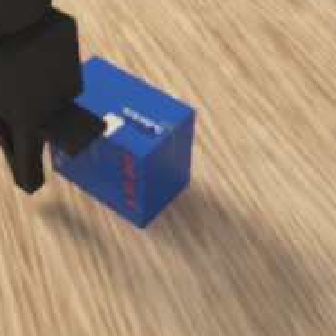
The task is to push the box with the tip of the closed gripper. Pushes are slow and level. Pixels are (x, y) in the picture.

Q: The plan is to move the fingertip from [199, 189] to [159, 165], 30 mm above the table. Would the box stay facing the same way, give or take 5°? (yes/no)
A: yes

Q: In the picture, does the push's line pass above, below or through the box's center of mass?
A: Through it

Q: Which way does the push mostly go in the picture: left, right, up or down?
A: left
